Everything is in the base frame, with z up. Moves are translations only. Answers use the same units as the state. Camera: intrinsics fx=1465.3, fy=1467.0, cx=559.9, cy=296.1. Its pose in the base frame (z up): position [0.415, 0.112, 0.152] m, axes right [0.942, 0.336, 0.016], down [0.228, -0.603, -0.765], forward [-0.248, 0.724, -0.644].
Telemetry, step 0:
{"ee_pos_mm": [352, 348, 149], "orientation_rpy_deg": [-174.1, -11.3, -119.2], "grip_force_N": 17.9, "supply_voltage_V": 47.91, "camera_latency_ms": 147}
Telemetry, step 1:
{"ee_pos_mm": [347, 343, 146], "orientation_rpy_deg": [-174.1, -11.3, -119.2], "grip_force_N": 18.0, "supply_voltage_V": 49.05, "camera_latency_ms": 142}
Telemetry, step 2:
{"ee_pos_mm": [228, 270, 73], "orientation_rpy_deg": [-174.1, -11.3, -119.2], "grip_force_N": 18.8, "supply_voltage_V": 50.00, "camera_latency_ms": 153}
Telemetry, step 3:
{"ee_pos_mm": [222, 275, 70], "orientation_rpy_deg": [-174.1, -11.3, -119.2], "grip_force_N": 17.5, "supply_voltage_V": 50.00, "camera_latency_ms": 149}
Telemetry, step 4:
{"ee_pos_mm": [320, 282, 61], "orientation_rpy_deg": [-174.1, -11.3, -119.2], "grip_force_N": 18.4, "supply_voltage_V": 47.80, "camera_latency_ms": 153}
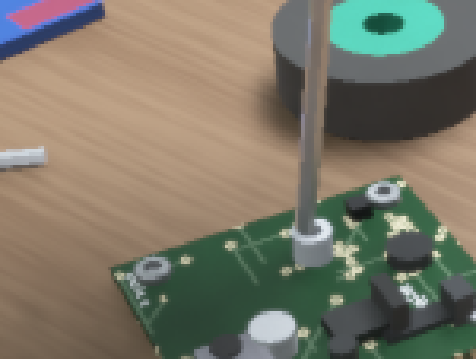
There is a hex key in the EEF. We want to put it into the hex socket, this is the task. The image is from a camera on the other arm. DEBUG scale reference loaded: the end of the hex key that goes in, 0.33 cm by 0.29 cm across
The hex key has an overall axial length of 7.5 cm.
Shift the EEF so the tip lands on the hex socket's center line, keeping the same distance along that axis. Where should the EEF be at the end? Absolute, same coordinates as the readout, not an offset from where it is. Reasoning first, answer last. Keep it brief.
Now at [320, 282, 61]
Move by [1, 1, 0]
x: 320 + 1 = 321
y: 282 + 1 = 283
z: 61 + 0 = 61
Final answer: [321, 283, 61]
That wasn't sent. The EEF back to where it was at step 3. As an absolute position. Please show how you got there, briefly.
Now at [320, 282, 61]
Move by [-98, -7, 9]
x: 320 - 98 = 222
y: 282 - 7 = 275
z: 61 + 9 = 70
Final answer: [222, 275, 70]
